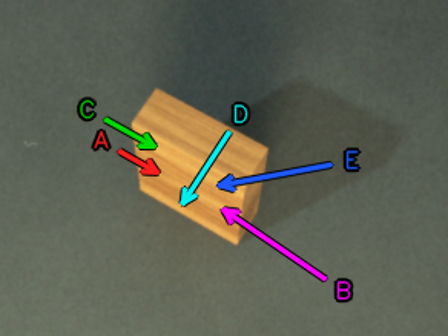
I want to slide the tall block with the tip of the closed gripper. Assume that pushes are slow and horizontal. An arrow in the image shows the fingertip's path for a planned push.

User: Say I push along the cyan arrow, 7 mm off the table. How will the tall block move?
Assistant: It slides, and turns counterclockwise by about 40° (seen from above).
